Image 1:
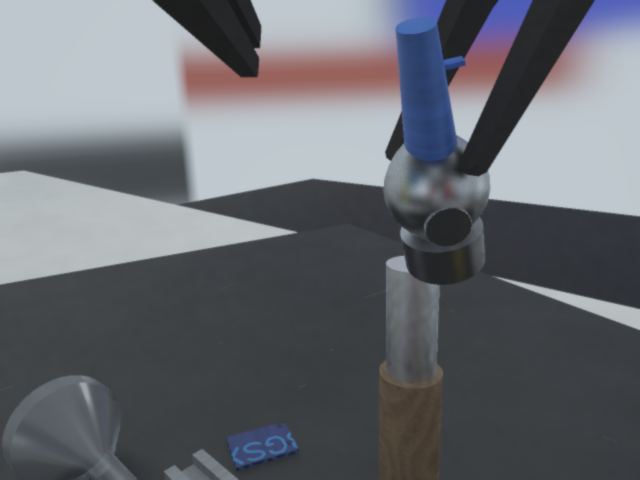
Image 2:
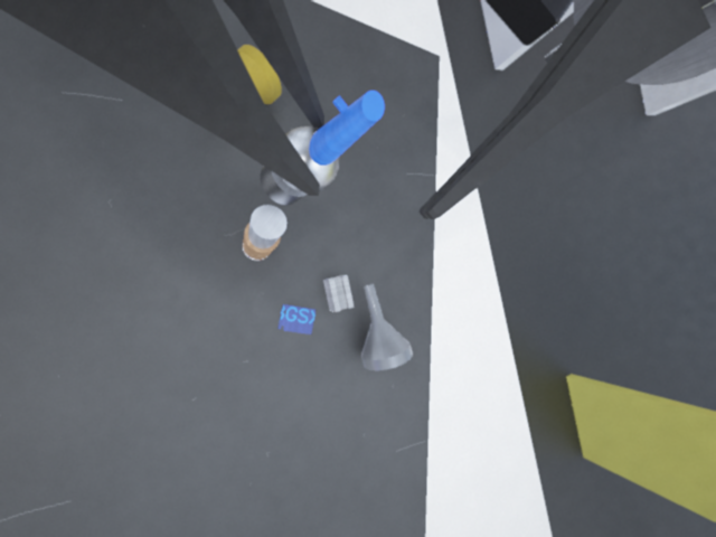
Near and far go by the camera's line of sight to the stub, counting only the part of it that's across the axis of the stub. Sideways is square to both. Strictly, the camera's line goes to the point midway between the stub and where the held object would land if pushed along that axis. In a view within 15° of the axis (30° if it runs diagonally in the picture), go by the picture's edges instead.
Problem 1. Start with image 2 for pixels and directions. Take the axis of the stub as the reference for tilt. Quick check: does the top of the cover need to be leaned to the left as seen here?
Yes.
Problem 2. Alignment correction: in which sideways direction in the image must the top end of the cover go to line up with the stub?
Left
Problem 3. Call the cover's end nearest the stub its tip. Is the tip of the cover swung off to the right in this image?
No.
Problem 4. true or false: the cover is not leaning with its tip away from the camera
true
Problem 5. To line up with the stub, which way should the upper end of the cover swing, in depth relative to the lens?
Toward the lens
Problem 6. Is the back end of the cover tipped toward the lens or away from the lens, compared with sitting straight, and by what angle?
Away from the lens, 15°
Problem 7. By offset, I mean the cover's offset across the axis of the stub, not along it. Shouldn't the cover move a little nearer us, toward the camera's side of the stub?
Yes
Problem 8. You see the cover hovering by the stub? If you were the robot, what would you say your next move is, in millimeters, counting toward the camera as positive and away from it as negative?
+21.4 mm
